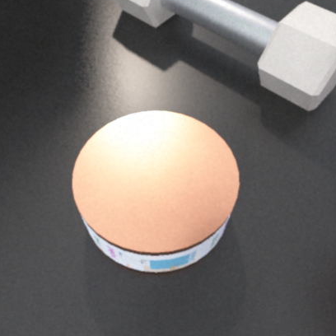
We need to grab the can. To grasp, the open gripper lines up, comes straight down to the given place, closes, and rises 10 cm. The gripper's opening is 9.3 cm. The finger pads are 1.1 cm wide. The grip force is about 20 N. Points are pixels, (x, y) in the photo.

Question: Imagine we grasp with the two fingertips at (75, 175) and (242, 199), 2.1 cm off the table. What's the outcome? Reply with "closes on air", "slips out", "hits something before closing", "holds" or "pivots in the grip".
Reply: holds
